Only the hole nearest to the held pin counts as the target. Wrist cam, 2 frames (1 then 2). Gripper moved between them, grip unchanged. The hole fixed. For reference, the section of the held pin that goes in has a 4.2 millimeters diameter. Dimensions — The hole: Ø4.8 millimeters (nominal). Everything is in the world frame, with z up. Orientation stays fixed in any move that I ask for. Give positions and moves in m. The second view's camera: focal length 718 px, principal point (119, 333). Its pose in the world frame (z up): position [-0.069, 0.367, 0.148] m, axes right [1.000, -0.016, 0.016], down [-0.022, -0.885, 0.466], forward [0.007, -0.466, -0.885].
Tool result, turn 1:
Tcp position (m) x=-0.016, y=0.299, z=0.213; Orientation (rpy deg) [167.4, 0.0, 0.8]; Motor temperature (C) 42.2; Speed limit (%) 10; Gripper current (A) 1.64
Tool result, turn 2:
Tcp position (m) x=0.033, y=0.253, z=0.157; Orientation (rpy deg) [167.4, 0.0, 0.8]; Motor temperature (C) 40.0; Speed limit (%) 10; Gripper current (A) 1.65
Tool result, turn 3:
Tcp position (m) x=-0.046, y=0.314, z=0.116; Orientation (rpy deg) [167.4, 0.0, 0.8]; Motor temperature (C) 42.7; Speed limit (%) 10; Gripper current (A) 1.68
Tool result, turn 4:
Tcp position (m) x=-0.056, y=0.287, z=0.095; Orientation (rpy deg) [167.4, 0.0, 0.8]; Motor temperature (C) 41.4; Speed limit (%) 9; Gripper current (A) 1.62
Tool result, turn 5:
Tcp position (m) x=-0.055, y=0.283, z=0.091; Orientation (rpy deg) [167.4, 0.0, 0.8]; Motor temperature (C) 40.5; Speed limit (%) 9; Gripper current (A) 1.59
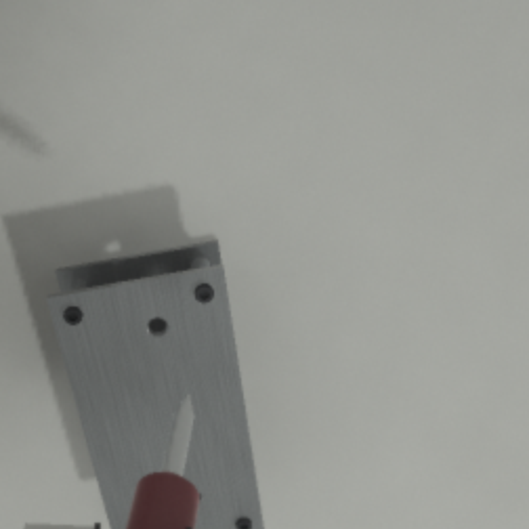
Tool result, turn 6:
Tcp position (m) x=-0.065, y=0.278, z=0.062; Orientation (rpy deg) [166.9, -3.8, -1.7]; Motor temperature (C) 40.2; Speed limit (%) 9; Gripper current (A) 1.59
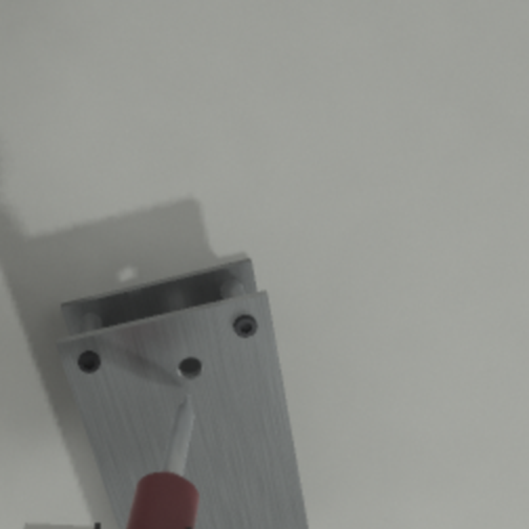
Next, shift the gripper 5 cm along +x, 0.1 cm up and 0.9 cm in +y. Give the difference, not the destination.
x=0.050, y=0.009, z=0.001
